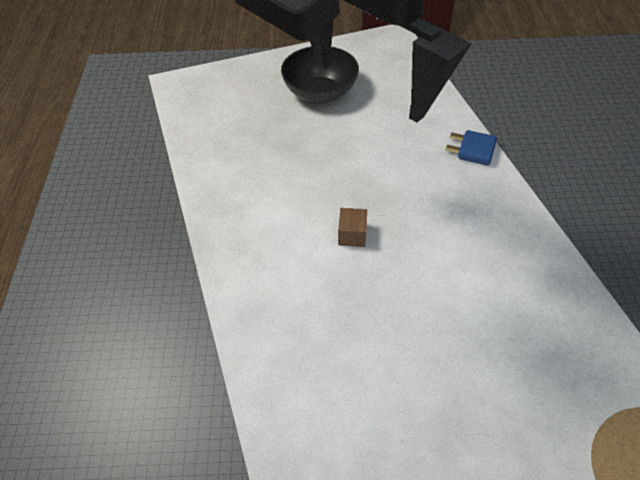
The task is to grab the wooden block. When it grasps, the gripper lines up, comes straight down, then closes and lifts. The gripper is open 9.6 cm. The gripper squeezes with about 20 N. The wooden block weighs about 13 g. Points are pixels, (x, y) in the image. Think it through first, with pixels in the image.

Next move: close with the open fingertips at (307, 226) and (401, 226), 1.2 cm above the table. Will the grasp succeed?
Way in: clear.
The fingers overlap it by 1.2 cm from their tips.
Width at the pads: 2.8 cm
Once gripped, the pads press on it head-on.
Weight: about 13 g
Center of mass: (352, 227), 0.1 cm horizontally from the middle of where it's gripped
The pads can hold that.
Answer: Yes
